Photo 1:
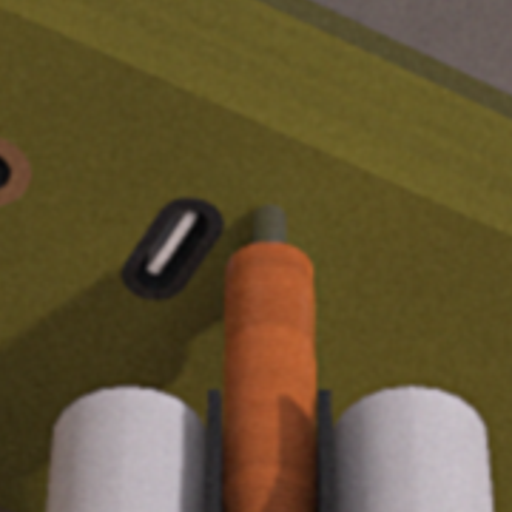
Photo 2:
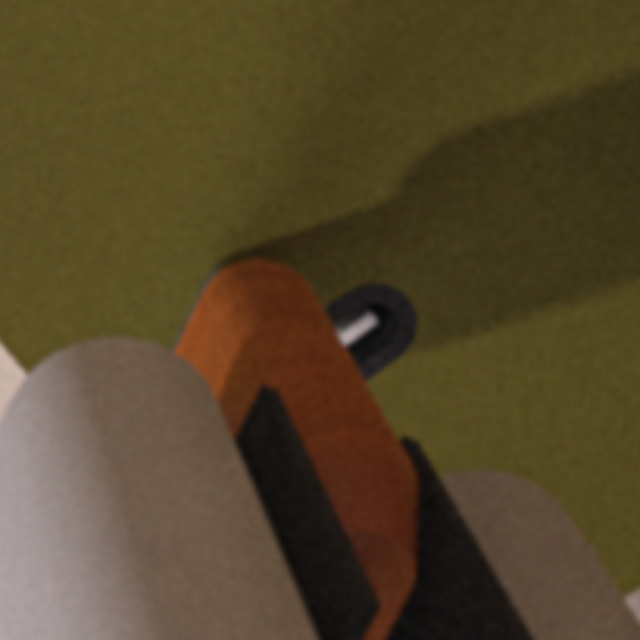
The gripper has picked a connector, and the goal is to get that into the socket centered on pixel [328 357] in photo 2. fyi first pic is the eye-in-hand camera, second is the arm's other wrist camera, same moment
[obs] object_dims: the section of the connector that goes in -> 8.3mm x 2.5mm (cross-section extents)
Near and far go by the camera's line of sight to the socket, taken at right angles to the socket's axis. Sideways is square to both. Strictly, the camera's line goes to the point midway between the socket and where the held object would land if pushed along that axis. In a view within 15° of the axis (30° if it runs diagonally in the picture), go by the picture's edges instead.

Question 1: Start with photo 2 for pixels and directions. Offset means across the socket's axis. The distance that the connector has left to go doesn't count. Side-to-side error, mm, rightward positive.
-5.3 mm
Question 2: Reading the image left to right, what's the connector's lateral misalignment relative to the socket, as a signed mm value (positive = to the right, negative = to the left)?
-5.3 mm
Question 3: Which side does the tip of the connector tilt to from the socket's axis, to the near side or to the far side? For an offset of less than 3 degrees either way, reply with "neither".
neither
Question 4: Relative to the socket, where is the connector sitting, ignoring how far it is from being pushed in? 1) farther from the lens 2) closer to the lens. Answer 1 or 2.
2
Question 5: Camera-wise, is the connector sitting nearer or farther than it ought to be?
nearer
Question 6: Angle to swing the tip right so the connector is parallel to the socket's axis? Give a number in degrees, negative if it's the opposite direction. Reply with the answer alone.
0
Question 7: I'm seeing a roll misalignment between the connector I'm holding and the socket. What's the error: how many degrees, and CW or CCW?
29° CCW
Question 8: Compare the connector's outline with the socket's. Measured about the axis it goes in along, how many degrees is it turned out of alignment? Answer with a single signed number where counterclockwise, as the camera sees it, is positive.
+29 degrees
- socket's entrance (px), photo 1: (172, 249)
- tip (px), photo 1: (269, 245)
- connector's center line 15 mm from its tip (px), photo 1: (269, 380)
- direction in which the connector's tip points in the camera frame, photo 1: [0.00, -0.72, 0.70]
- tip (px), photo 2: (205, 323)
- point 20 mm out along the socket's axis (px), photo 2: (408, 504)
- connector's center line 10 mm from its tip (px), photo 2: (235, 390)
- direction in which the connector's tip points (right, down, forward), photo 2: [0.00, -0.41, 0.91]
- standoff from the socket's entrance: 0.2 mm
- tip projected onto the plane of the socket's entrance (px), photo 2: (205, 322)
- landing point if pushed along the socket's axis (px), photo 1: (269, 244)
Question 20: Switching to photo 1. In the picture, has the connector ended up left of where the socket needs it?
No
